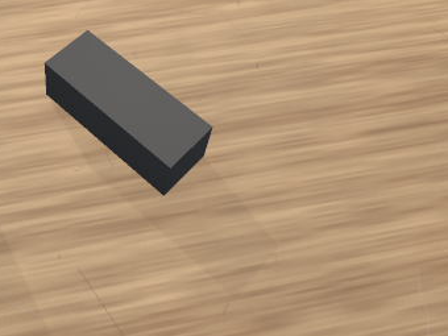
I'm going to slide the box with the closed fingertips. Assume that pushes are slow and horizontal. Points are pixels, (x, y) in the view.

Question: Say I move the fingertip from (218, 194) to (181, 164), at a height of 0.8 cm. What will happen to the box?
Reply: It slides along with almost no turn.
